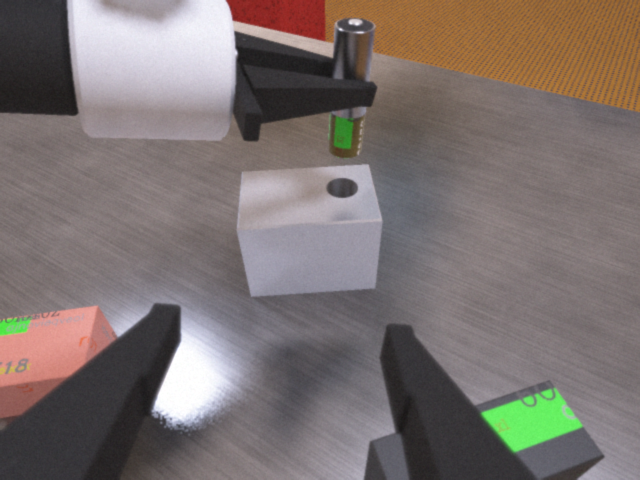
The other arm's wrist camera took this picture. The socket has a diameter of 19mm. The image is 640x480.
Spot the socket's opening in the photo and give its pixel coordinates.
(342, 187)
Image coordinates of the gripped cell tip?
(344, 149)
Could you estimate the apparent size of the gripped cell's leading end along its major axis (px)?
33 px
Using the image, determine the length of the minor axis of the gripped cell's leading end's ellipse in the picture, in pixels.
18 px
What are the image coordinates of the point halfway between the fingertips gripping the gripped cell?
(362, 83)
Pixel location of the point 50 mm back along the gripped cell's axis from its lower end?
(352, 58)
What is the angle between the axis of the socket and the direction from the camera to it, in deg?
51°
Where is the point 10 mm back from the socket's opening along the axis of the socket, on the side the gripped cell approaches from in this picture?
(342, 174)
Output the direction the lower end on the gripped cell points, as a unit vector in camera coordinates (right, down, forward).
[-0.03, 0.71, 0.70]
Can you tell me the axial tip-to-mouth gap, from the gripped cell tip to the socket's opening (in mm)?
27 mm
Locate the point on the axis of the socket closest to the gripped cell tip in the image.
(342, 148)
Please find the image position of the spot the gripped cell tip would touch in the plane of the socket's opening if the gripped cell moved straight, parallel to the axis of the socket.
(343, 188)
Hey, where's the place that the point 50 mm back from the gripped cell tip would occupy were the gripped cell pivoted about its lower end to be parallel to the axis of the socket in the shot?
(346, 58)
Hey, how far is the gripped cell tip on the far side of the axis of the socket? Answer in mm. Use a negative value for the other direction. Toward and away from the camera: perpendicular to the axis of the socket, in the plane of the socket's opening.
-1
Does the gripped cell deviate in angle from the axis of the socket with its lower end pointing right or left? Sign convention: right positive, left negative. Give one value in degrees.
-3
